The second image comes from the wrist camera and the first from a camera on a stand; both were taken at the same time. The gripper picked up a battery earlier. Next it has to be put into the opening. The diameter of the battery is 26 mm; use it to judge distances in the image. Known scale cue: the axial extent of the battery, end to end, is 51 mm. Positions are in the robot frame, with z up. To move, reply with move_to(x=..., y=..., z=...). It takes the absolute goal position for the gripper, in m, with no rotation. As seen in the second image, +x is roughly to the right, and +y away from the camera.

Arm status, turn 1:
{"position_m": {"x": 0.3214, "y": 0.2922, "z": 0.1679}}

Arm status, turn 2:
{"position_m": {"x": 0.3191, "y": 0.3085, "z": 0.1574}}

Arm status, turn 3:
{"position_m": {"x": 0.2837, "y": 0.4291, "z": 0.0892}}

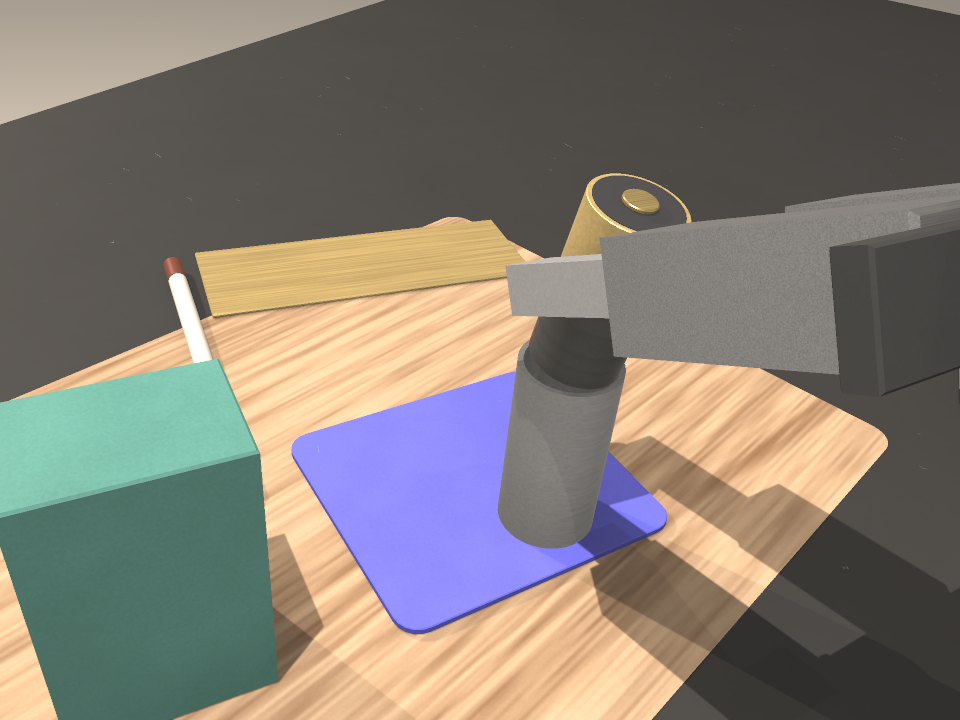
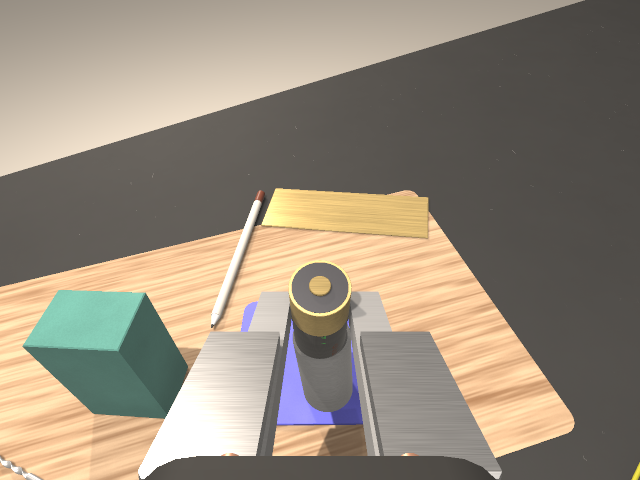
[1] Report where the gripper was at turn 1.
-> {"x": 0.3214, "y": 0.2922, "z": 0.1679}
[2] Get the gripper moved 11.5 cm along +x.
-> move_to(x=0.3987, y=0.4291, z=0.0892)
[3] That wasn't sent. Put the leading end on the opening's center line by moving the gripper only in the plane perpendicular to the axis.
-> move_to(x=0.2842, y=0.4303, z=0.0892)
